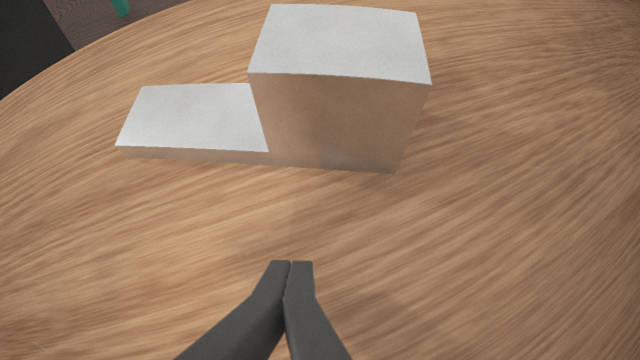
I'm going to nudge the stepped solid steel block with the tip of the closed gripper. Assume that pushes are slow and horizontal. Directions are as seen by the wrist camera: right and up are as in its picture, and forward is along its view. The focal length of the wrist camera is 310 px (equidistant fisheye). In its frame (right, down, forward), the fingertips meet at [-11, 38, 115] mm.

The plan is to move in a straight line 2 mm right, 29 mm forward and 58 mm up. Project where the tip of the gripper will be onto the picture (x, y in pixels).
[301, 136]

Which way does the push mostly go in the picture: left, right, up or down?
up

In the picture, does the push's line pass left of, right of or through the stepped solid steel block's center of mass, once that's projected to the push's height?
Through it

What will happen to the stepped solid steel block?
It slides along with almost no turn.
